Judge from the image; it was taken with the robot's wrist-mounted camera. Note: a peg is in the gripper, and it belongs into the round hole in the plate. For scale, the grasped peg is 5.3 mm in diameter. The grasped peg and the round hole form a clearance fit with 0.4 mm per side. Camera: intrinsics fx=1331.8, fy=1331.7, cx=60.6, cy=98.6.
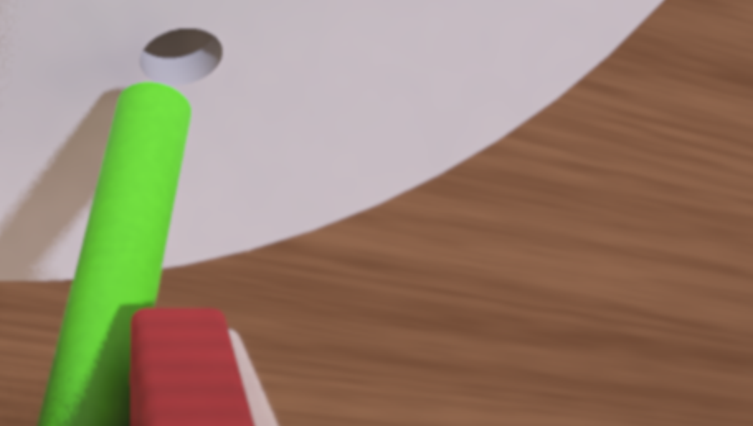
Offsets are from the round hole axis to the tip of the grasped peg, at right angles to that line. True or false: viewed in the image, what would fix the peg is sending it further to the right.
True
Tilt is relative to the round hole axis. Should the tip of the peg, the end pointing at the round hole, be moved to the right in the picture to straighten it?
No
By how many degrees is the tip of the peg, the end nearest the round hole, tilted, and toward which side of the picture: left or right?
16.7° to the right
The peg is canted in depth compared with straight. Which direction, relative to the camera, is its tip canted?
Away from the camera
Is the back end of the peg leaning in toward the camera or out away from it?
toward
